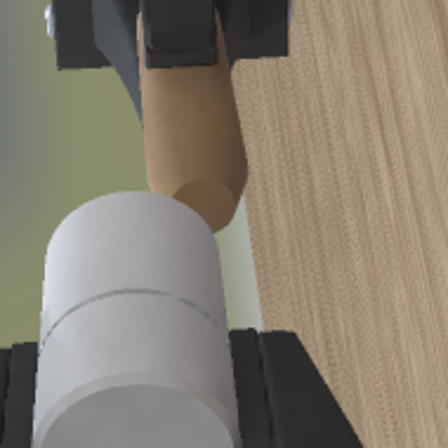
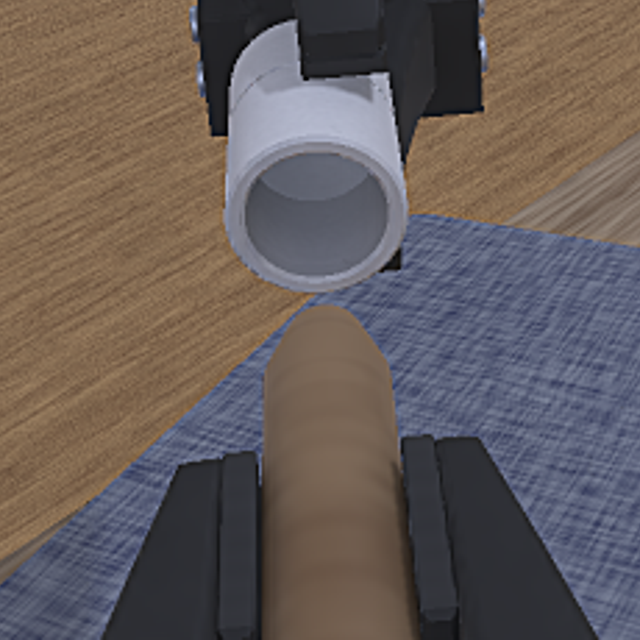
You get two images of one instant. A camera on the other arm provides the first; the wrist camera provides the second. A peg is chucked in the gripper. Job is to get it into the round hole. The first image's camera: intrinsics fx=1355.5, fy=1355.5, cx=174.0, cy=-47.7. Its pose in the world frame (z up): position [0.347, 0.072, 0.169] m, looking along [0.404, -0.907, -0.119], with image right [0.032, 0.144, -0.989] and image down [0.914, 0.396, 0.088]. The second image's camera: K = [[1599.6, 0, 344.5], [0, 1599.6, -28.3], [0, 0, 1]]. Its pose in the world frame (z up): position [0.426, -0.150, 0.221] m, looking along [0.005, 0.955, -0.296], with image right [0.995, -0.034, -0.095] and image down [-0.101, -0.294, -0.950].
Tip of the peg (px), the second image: (324,337)
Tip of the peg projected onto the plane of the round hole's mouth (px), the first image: (207,256)
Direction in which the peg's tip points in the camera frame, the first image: [0.06, 0.40, -0.91]
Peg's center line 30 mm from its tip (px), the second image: (339,612)
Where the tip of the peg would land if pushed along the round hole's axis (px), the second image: (322,285)
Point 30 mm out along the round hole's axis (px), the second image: (329,456)

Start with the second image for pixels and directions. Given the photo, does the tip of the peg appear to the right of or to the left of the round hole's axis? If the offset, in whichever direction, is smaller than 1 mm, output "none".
none
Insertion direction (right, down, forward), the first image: [0.04, 0.40, -0.91]
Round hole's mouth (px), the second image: (316,218)
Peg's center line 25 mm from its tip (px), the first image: (185,79)
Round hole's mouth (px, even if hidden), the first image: (133,261)
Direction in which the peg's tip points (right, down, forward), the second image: [-0.04, -0.38, 0.93]

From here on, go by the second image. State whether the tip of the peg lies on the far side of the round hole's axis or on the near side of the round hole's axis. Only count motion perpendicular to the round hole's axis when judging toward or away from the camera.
Far side

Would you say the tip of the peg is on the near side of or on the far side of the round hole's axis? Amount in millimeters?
Far side, 7 mm
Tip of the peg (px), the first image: (202,207)
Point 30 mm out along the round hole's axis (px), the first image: (129,94)
